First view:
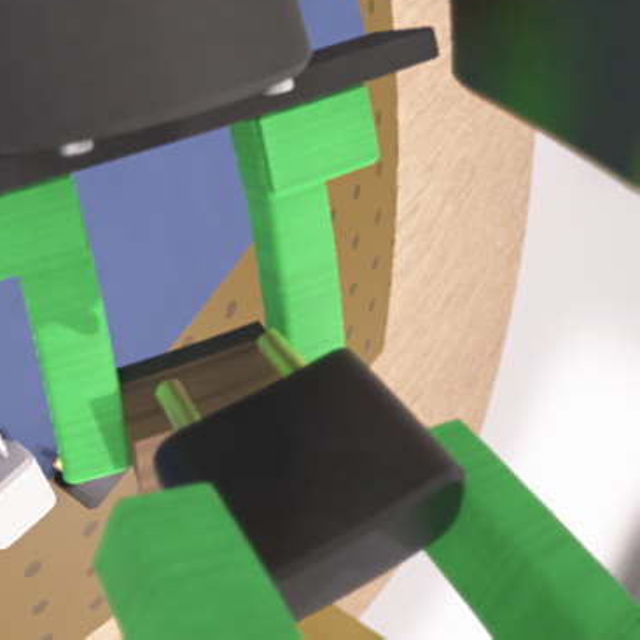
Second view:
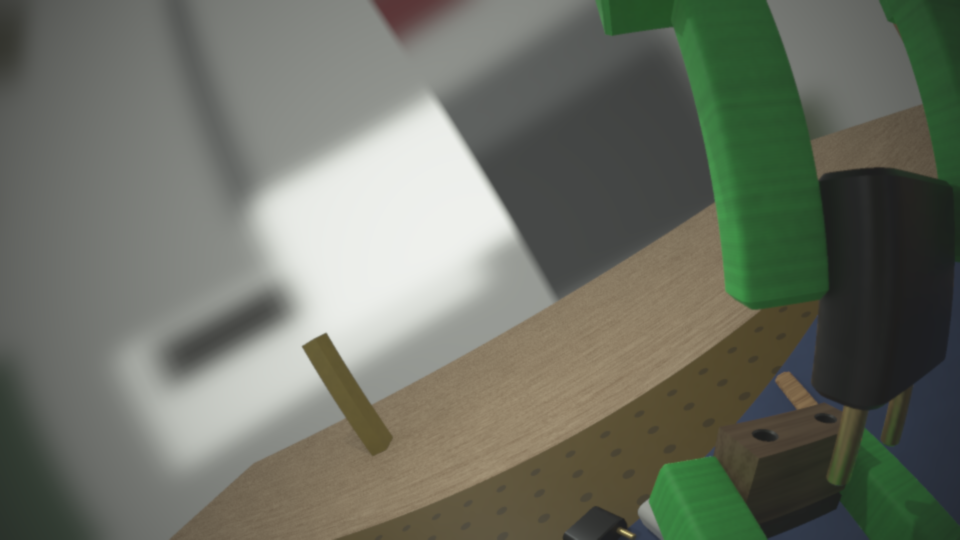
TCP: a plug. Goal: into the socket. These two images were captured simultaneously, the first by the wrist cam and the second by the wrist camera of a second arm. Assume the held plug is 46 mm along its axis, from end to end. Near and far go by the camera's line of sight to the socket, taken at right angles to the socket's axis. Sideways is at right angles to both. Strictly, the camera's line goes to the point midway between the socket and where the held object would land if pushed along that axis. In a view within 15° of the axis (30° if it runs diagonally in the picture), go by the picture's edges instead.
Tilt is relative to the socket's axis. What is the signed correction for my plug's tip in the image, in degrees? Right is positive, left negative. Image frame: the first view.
4°

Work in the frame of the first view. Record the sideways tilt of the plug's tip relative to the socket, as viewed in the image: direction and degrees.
Left, 4°

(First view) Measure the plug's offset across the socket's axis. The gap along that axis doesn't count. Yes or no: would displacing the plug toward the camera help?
No

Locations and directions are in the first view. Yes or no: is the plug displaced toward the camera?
Yes

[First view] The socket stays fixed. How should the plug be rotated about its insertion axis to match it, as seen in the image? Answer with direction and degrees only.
clockwise 6 degrees

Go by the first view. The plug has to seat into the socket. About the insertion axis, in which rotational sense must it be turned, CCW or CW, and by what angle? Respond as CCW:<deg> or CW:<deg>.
CW:6

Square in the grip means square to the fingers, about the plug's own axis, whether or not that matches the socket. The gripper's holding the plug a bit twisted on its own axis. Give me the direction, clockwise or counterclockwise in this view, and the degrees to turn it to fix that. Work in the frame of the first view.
Clockwise, 27°

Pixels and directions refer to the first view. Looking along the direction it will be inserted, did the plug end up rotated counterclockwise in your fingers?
Yes
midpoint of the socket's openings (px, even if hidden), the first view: (224, 442)
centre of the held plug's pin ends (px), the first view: (218, 363)
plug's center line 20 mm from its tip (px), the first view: (270, 437)
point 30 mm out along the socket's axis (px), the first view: (281, 565)
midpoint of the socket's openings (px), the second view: (797, 426)
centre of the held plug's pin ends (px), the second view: (866, 460)
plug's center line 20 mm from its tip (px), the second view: (890, 349)
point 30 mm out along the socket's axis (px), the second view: (819, 279)
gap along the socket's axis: 1.1 mm
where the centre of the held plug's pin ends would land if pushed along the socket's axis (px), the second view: (864, 465)
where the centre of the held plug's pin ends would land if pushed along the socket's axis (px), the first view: (216, 360)

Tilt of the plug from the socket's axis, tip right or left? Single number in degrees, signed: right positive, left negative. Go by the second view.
2

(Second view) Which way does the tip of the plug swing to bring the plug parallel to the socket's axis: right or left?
left
